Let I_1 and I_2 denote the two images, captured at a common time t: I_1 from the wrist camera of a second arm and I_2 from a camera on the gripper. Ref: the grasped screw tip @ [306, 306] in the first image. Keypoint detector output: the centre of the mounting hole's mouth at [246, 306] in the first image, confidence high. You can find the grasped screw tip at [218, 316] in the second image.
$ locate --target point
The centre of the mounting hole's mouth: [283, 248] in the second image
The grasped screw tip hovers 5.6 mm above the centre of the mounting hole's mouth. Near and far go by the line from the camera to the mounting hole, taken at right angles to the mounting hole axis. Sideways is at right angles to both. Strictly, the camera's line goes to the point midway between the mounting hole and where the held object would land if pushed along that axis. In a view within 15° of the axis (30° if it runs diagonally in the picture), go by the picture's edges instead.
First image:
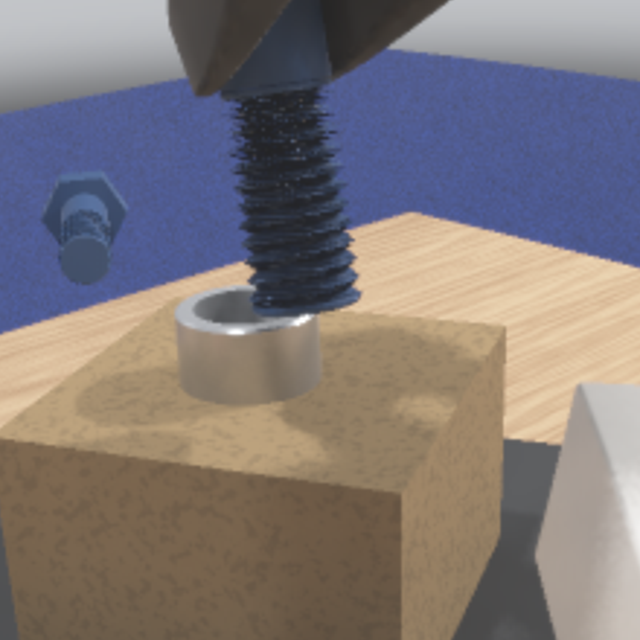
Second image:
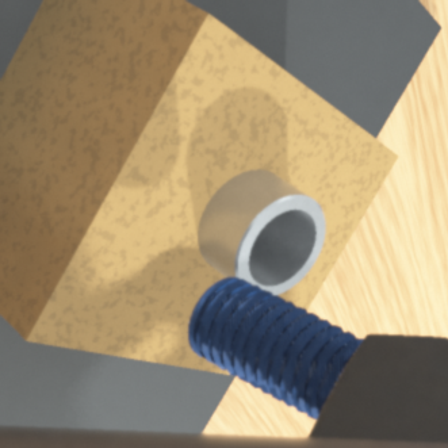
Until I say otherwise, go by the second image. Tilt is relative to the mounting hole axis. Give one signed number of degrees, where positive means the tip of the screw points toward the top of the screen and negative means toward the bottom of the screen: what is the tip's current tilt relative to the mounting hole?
-9.4
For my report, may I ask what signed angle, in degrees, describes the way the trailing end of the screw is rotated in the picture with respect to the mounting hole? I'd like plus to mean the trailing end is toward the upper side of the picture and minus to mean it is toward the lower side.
+9.4°
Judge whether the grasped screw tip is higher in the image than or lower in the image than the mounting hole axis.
lower
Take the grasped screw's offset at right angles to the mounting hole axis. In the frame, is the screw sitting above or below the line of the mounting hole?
Below
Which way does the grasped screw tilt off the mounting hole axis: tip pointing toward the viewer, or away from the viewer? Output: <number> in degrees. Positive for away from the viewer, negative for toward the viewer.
-4.6
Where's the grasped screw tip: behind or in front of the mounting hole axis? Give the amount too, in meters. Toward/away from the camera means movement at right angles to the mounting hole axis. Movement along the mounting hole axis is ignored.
0.0093 m in front
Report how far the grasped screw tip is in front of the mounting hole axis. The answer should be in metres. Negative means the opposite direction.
0.0093
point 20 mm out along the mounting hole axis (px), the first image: [238, 179]
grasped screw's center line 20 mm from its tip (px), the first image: [286, 163]
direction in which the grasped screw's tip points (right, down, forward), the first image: [0.15, 0.96, 0.23]
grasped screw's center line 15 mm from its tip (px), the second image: [284, 350]
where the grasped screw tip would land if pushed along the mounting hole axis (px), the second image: [199, 300]
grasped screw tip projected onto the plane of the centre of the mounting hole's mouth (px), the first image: [308, 343]
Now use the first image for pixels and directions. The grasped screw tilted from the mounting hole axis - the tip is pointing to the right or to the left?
right
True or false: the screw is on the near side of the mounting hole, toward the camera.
True
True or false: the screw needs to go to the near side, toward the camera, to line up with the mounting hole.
False
